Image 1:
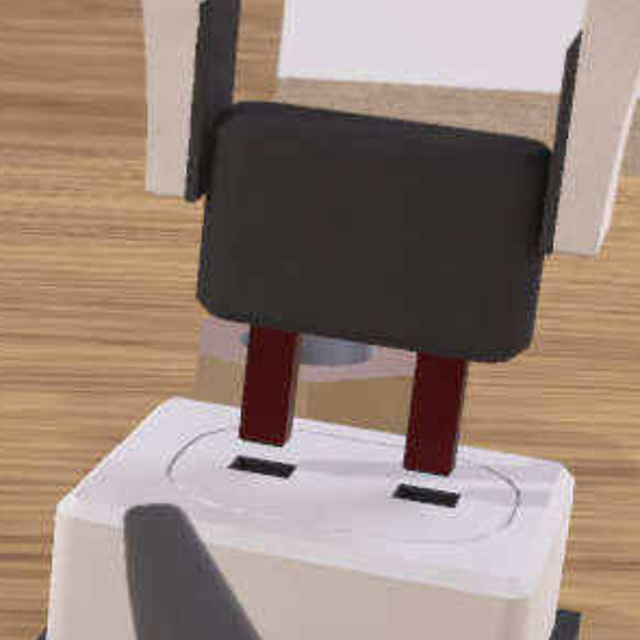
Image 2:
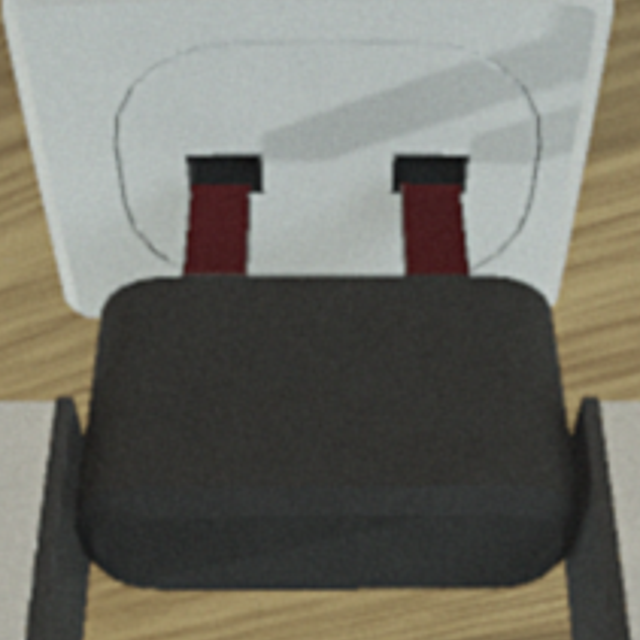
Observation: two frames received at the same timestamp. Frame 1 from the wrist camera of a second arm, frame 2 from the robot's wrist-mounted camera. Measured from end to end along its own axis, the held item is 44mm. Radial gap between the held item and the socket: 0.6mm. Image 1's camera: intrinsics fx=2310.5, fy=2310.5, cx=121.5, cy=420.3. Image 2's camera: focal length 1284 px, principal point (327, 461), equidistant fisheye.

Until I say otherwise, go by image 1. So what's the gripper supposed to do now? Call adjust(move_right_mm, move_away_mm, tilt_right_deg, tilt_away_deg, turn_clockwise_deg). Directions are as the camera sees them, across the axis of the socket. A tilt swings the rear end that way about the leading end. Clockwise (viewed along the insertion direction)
adjust(0.2, -0.2, 0, 0, 0)
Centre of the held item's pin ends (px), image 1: (345, 455)
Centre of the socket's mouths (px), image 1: (343, 481)
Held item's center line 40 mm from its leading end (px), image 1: (381, 155)
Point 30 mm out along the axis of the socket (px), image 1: (369, 260)
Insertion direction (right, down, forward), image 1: [-0.08, 0.95, 0.32]
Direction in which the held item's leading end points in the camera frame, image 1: [-0.08, 0.94, 0.32]
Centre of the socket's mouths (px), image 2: (327, 173)
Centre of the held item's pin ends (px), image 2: (325, 194)
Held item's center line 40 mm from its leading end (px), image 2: (327, 518)
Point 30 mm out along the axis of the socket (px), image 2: (327, 395)
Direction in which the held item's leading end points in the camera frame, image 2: [-0.01, -0.83, 0.56]
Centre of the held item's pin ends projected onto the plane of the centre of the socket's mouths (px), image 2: (325, 172)
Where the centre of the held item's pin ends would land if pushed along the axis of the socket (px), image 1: (342, 480)
